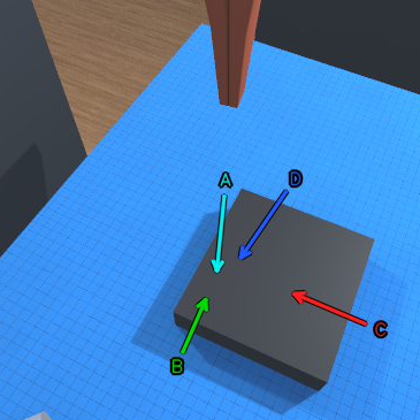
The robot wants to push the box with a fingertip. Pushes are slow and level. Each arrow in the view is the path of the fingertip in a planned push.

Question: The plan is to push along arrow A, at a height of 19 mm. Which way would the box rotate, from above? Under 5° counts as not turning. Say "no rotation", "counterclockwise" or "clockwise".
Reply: counterclockwise
